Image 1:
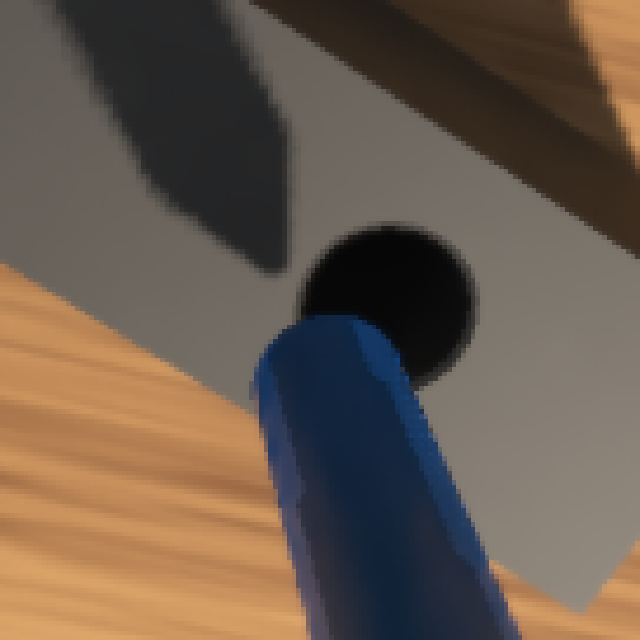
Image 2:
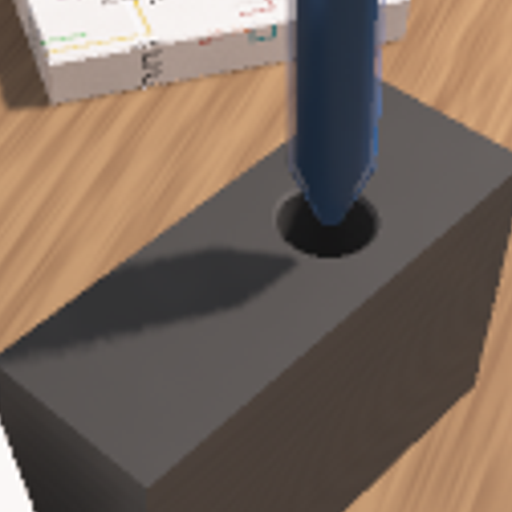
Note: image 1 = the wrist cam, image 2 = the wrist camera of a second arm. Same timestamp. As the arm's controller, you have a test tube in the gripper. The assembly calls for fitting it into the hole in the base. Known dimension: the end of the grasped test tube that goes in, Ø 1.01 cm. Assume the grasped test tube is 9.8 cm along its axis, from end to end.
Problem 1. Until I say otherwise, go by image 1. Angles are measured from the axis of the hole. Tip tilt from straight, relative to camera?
4° away from the camera.

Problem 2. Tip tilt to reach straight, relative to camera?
4° toward the camera.

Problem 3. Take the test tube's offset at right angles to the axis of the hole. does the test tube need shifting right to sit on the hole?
yes

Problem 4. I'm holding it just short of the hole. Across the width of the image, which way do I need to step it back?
To the right.
